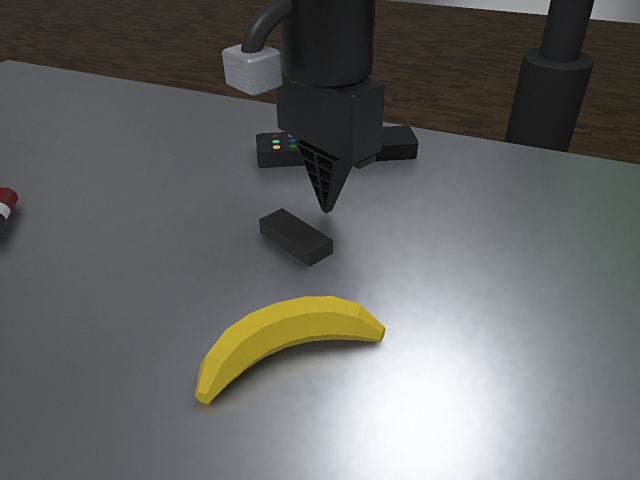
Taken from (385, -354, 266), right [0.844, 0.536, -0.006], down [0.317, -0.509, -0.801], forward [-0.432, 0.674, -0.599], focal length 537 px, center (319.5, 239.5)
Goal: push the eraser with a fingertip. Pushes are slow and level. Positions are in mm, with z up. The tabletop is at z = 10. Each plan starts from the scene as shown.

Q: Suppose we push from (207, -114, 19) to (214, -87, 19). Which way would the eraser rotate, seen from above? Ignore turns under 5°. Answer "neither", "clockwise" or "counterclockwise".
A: counterclockwise

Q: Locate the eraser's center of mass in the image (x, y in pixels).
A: (295, 236)

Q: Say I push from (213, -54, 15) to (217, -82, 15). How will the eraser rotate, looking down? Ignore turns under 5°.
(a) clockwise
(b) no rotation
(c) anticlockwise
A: a

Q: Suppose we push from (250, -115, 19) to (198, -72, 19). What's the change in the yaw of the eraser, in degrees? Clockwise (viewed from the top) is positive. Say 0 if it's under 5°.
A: -13

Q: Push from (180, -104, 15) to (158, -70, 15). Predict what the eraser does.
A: It slides, and turns clockwise by about 25° (seen from above).

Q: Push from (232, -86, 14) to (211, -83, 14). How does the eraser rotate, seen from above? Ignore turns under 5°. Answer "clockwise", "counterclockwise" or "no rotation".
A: no rotation

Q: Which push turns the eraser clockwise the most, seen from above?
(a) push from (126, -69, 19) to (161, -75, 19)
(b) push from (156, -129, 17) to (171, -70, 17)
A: (b)

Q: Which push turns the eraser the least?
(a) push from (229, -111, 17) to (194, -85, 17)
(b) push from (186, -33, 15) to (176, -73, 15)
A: (a)

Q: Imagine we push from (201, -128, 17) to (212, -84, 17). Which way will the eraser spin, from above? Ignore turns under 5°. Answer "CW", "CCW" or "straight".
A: CCW

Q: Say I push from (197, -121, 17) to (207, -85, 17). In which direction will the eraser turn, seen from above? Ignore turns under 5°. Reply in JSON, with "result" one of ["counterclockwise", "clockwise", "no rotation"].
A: {"result": "counterclockwise"}

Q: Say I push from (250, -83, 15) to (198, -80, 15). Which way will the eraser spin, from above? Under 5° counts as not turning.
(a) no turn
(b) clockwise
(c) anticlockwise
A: a
